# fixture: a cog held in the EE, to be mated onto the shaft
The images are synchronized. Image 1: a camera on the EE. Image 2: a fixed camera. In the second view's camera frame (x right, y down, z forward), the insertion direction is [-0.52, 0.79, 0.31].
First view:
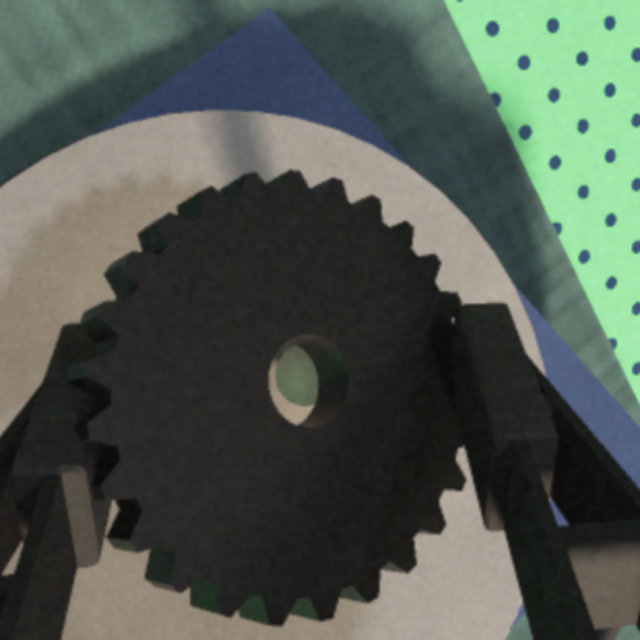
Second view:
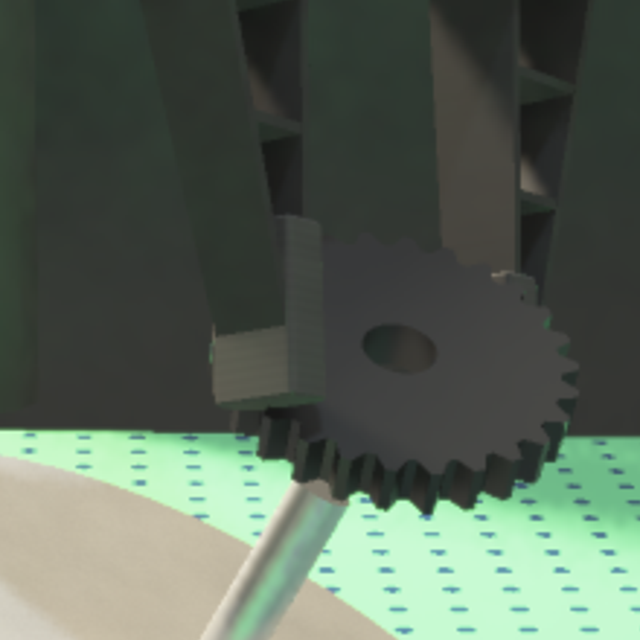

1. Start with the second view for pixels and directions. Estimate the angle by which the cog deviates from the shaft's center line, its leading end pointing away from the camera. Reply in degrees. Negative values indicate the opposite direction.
+25
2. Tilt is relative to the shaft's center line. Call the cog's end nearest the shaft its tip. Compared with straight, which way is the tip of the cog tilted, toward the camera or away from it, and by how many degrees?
Away from the camera, 25°
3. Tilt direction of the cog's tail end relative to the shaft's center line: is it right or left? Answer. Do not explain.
Left
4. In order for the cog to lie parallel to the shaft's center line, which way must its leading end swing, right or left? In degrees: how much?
Left, 14°
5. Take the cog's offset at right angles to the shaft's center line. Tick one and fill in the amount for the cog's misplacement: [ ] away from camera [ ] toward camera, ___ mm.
Away from camera, 3.8 mm
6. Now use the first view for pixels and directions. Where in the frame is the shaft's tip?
(306, 374)
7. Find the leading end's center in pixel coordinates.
(280, 384)
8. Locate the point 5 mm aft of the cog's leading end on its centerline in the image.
(297, 381)
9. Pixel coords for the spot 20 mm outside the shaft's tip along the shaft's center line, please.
(308, 373)
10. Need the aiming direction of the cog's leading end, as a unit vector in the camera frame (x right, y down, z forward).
[-0.58, 0.29, 0.76]
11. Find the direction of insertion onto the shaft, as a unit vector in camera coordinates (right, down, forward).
[-0.14, 0.26, 0.96]
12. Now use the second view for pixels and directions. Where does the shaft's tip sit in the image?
(323, 488)
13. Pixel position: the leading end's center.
(391, 389)
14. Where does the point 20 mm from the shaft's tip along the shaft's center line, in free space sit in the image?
(384, 384)
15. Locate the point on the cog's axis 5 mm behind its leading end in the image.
(396, 365)
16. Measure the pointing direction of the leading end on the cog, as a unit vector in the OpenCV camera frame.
[-0.25, 0.67, 0.69]
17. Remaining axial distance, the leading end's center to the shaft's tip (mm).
18.8 mm
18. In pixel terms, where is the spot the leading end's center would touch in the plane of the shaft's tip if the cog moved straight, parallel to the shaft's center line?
(334, 486)
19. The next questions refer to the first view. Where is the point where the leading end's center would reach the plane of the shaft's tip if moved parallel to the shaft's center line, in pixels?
(282, 384)
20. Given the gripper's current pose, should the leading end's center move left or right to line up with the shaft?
Right
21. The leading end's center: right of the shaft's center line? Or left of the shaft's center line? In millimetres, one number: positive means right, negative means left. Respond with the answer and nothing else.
-3.7
